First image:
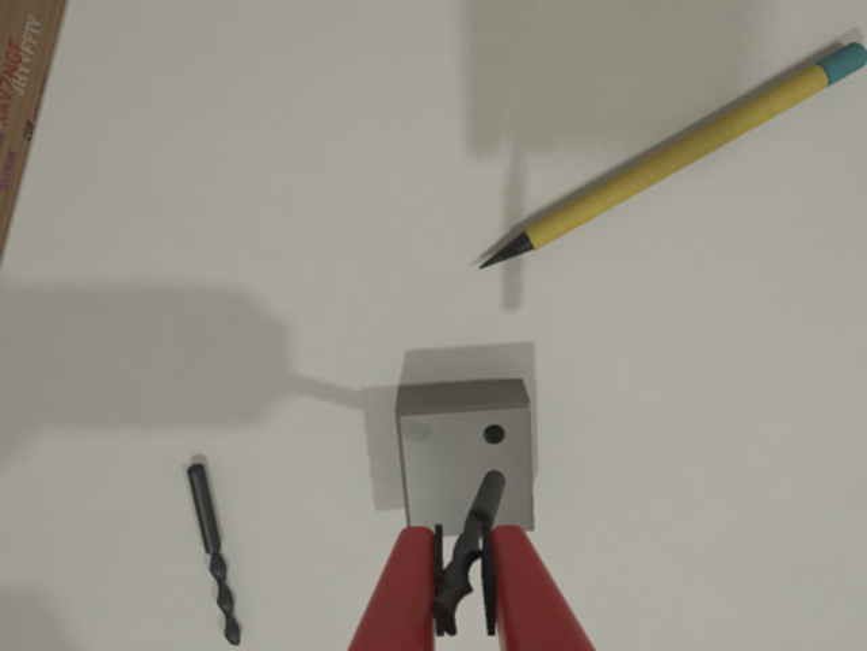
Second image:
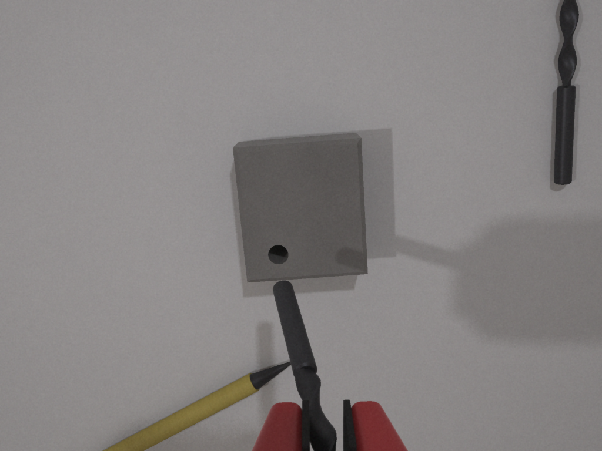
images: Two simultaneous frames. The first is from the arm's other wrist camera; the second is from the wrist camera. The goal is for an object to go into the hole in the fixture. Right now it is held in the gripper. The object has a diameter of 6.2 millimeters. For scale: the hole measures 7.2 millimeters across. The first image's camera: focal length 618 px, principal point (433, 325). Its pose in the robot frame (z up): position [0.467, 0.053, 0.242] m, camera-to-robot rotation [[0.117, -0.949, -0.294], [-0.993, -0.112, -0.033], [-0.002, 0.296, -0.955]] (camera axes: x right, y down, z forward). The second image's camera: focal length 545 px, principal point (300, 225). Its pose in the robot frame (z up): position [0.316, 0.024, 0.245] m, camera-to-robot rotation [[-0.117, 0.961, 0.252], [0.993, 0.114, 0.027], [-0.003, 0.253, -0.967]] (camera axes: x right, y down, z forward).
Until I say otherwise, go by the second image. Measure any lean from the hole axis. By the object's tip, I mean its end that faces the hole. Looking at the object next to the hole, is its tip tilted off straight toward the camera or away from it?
Its tip is tilted off toward the camera.
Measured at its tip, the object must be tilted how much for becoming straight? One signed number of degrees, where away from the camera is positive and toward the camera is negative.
+14.6°
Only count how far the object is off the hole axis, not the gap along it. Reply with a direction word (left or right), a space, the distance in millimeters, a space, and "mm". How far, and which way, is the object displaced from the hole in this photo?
right 2.6 mm
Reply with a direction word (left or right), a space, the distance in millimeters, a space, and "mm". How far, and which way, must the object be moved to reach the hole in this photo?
left 2.6 mm
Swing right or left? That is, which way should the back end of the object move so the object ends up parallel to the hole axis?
left
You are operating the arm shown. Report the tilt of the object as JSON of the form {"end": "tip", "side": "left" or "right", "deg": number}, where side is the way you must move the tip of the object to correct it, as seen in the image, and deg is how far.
{"end": "tip", "side": "right", "deg": 13.0}
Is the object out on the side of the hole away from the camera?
Yes
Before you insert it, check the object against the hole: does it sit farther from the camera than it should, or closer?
Farther
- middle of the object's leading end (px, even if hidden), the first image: (494, 480)
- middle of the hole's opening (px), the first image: (494, 434)
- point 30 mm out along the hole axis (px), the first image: (503, 484)
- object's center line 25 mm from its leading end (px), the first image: (484, 508)
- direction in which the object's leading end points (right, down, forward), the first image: [0.20, -0.02, 0.98]
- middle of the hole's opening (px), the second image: (278, 254)
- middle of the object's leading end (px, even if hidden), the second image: (282, 287)
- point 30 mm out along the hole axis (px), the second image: (274, 284)
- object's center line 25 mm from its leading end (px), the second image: (297, 343)
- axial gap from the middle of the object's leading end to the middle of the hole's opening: 2.95 cm
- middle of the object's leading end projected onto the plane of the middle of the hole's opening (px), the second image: (285, 257)
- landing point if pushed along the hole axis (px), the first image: (486, 431)
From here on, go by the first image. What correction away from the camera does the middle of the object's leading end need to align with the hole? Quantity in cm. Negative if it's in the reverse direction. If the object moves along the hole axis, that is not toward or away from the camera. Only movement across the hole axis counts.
0.14
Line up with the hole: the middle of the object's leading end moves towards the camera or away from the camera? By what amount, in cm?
0.14 cm away
